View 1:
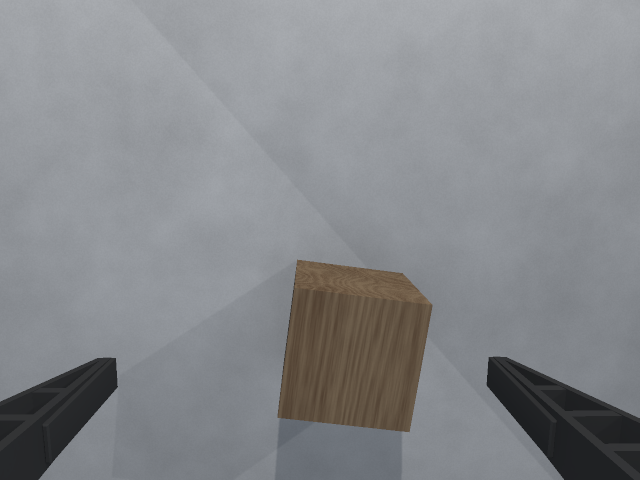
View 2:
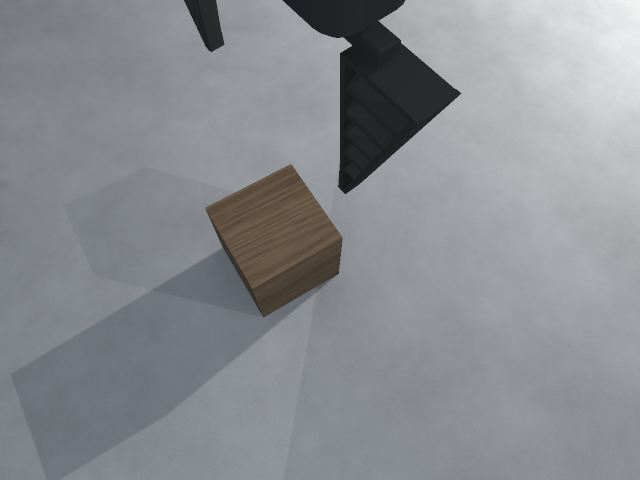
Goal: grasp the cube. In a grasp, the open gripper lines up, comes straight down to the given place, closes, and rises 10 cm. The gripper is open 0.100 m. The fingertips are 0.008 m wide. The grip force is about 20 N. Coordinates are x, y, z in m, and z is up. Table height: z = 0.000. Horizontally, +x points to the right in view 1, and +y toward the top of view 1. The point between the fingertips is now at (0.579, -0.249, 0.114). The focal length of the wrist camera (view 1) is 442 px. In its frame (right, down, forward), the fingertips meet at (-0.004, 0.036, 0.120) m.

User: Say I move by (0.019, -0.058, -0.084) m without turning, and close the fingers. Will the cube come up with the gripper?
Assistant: No
